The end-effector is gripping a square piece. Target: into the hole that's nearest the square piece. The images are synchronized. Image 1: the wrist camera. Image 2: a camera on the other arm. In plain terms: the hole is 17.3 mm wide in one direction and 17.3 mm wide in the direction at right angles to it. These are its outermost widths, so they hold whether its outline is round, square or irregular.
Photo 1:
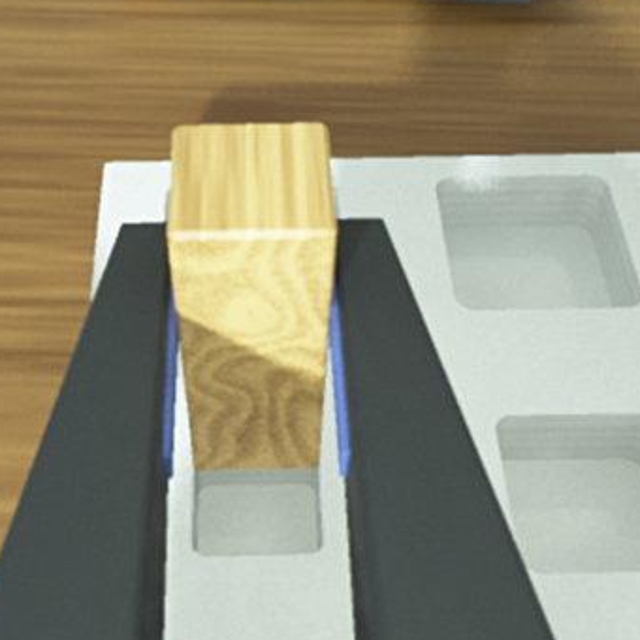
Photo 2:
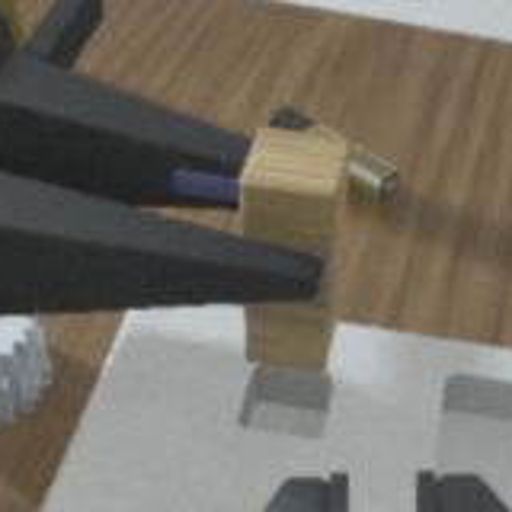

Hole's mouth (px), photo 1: (256,494)
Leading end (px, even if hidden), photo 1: (255,417)
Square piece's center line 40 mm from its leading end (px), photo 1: (251,184)
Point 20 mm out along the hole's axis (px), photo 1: (255,412)
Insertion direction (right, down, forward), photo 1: [0.02, 0.63, 0.77]
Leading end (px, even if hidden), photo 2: (292,340)
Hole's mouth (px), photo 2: (287,399)
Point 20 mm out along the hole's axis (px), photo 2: (288,331)
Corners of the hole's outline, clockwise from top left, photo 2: (254,362), (336,375), (321,439), (235,425)
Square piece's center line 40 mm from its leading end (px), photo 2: (296,165)
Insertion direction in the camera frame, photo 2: [-0.07, 0.65, 0.76]
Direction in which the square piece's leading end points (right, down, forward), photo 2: [-0.07, 0.65, 0.76]
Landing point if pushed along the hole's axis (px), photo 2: (291,400)
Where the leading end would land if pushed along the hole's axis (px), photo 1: (256,489)
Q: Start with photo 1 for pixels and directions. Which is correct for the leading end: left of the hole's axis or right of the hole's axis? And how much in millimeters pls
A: 0.0 mm
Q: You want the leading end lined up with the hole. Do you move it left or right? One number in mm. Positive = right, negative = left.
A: 0.0
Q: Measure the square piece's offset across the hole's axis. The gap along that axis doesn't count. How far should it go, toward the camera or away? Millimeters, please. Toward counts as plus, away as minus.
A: +0.8 mm
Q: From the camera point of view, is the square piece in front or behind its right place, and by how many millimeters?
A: Behind, 0.8 mm
